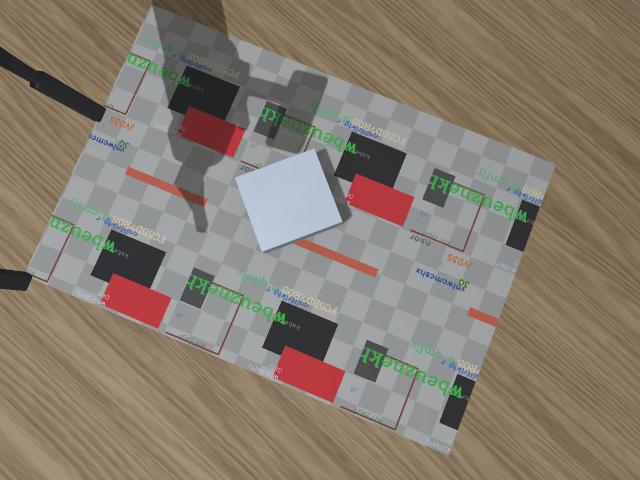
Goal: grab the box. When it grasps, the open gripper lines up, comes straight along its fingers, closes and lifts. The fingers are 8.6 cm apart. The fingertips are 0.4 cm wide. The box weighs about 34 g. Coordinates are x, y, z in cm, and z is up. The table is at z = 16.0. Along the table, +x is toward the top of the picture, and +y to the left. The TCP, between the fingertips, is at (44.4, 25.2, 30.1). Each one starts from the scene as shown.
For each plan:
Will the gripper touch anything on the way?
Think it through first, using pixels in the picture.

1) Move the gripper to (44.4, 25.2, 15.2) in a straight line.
Path of the gripper's tip: (63, 196) to (176, 228)
Height above the table: 14.1 cm to -0.8 cm
After 13.9 cm, a finger hits the table at (188, 181).
Answer: Yes

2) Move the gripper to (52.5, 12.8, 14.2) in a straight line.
Path of the gripper's tip: (63, 196) to (310, 147)
Height above the table: 14.1 cm to -1.8 cm
After 15.3 cm, a finger hits the box at (244, 203).
Answer: Yes
